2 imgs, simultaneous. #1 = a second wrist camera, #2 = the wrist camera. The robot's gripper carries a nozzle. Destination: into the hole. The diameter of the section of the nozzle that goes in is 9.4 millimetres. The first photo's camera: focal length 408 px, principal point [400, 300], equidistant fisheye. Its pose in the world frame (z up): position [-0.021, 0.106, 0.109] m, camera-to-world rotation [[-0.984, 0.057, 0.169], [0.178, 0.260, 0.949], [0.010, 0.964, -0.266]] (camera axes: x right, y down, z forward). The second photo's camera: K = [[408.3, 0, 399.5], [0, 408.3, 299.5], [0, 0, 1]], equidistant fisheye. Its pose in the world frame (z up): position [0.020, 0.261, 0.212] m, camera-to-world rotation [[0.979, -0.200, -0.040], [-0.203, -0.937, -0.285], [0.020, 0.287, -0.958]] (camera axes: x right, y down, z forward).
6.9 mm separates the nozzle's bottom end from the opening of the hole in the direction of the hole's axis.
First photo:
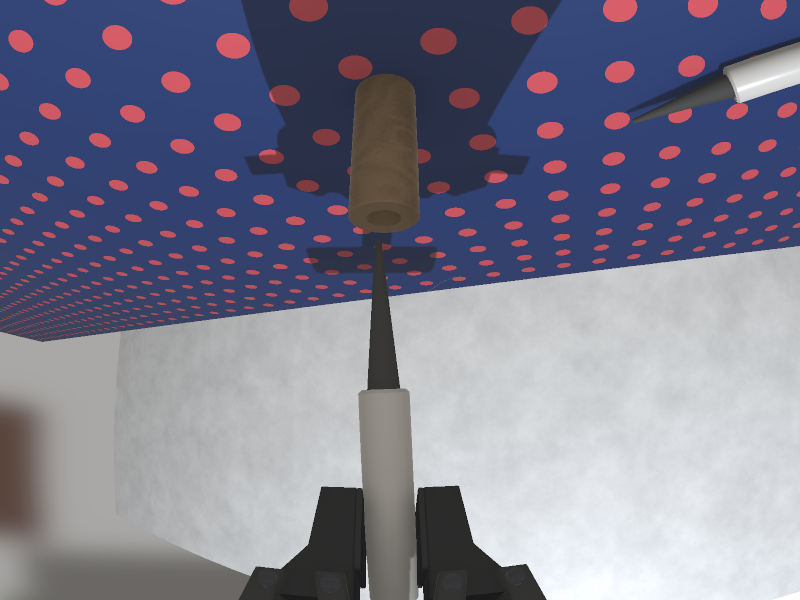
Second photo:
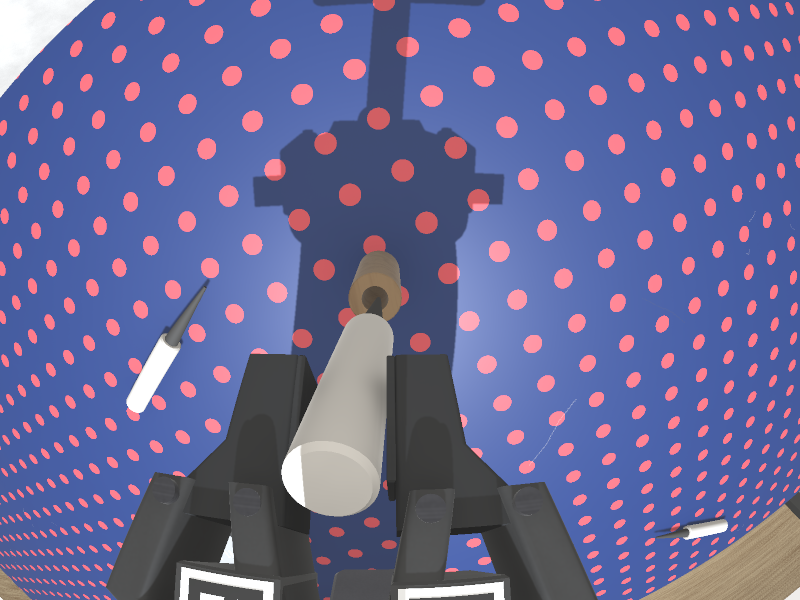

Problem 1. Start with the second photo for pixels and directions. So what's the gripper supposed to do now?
Tilt the nozzle's back end 2° right and 2° to the far side, pivoting on its tip. Shift the nozzle 1.4 mm left and 2.1 mm to the far side. Then slide it straight in.
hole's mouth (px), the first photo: [384, 218]
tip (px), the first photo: [378, 241]
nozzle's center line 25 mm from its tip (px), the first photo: [381, 322]
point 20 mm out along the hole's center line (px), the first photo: [383, 280]
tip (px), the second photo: [378, 299]
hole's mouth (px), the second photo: [375, 298]
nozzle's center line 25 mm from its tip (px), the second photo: [373, 317]
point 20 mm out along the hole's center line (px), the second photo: [372, 314]
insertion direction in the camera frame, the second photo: [-0.02, -0.29, 0.96]
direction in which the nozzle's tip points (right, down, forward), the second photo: [0.02, -0.24, 0.97]
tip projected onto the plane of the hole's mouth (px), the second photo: [379, 294]
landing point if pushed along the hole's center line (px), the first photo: [378, 221]

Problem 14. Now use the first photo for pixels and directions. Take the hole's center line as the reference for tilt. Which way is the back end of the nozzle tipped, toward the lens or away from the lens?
Away from the lens

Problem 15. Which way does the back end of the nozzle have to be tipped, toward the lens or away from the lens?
Toward the lens
